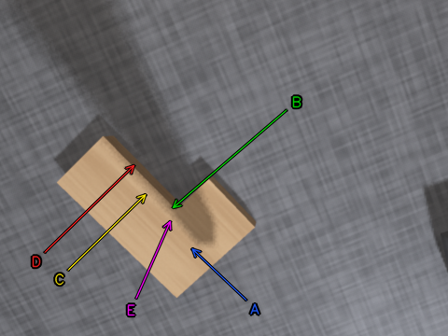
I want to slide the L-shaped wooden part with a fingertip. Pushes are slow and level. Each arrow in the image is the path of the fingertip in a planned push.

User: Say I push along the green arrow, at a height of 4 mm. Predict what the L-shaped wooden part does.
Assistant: It slides along with almost no turn.
